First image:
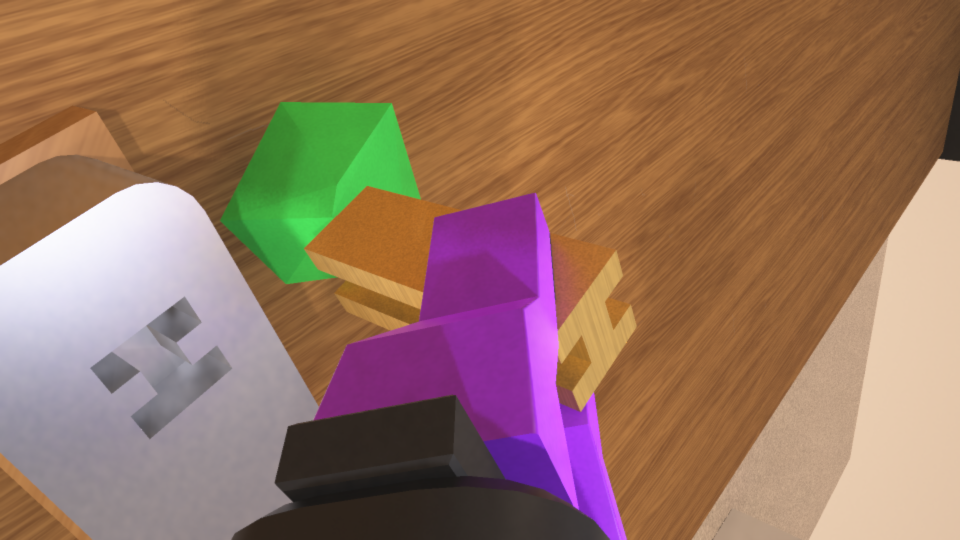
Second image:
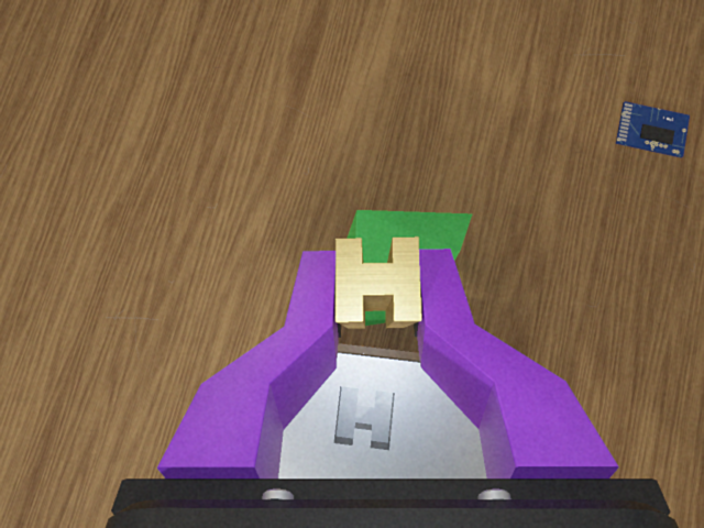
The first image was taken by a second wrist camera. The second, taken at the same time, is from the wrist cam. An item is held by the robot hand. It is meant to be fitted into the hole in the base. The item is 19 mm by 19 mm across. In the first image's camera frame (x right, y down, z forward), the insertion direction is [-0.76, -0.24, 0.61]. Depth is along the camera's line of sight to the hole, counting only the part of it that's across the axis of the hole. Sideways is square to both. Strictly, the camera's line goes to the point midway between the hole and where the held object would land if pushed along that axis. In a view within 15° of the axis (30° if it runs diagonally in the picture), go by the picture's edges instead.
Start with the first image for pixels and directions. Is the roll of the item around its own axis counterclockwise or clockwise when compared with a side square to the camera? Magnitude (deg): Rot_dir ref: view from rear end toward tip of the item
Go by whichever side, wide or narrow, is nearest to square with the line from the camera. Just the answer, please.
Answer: Clockwise, 32 degrees
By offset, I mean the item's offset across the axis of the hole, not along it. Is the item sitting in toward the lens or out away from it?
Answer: out
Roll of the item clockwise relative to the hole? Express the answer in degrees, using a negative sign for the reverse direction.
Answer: -7
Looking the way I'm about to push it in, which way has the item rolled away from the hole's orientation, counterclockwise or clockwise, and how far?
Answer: Counterclockwise, 7°.
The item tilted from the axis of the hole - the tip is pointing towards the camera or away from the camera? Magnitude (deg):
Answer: 0 degrees
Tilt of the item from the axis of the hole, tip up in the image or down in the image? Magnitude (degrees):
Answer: 0 degrees
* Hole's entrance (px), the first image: (167, 368)
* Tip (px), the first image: (356, 249)
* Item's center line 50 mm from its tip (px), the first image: (554, 317)
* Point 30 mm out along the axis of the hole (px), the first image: (258, 428)
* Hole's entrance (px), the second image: (364, 417)
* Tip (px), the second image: (375, 300)
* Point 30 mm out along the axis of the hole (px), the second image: (363, 434)
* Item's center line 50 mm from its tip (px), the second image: (377, 283)
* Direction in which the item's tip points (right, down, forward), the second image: [0.04, 0.16, 0.99]
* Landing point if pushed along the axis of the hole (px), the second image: (374, 303)
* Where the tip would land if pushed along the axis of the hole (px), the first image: (324, 238)
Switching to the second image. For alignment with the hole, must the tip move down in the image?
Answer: Yes
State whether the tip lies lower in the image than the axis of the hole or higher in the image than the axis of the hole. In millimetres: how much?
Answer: Higher, 41.0 mm
